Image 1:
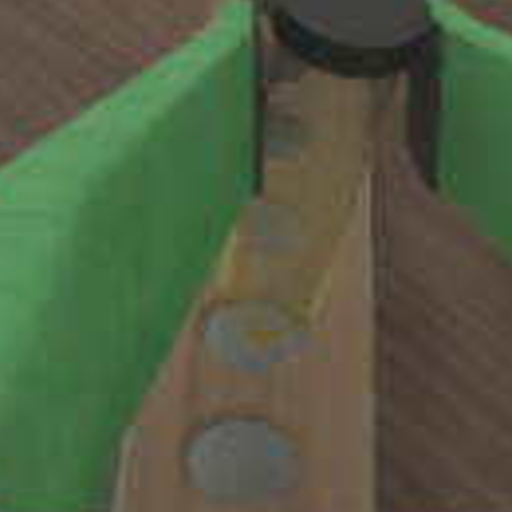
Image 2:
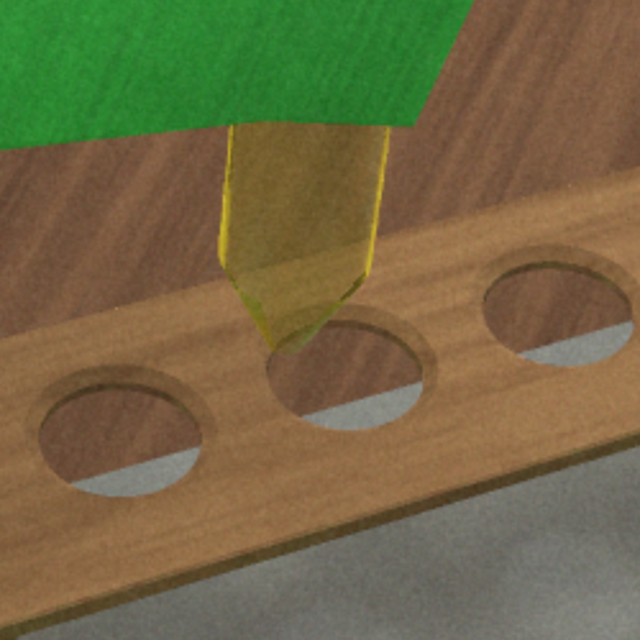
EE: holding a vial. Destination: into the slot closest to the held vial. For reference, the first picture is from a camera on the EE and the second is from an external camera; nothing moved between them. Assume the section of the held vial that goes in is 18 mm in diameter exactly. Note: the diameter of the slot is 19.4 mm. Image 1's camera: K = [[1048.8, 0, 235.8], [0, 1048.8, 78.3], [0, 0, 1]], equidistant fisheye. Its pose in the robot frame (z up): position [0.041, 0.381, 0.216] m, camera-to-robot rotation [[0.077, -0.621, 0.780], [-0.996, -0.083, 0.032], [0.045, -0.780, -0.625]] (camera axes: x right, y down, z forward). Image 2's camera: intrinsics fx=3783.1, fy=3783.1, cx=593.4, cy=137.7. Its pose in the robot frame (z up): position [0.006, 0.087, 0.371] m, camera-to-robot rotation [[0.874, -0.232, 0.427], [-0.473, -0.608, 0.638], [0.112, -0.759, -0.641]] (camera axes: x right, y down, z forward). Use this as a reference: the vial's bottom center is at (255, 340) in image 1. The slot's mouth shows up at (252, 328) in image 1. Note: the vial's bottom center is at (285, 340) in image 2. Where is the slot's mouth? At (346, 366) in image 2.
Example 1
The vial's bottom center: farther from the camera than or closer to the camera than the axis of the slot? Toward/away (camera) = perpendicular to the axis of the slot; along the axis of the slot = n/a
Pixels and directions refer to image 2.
Closer
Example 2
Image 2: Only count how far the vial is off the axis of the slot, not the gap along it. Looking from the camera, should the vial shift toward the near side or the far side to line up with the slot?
Far side
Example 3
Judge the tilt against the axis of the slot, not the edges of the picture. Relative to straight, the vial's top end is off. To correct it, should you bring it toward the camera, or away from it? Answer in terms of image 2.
away
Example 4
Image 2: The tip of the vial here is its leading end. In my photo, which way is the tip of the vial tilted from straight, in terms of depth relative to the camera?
Away from the camera
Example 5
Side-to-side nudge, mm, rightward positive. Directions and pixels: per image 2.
7.6 mm
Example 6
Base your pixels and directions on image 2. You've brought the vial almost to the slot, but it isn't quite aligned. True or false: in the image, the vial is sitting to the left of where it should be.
True
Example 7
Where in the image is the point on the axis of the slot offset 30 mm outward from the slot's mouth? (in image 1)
(262, 226)
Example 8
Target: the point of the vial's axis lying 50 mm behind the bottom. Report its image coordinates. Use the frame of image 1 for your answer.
(309, 156)
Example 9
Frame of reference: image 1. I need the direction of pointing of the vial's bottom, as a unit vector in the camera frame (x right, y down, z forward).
[-0.15, 0.75, 0.65]
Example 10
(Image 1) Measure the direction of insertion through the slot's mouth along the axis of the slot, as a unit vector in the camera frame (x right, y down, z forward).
[-0.04, 0.78, 0.62]
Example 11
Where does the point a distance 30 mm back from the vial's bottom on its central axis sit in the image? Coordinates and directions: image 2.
(304, 172)
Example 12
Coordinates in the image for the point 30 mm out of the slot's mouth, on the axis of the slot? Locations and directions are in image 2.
(363, 182)
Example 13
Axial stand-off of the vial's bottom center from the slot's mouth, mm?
8.2 mm
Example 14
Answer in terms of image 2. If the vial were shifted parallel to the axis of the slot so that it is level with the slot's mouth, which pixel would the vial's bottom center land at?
(281, 389)
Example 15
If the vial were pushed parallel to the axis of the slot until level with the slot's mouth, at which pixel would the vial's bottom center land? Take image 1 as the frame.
(253, 365)
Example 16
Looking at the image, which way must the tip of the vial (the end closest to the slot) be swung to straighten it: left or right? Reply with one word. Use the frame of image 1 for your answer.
right
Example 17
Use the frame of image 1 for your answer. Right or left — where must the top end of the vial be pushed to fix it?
It must be pushed to the left.
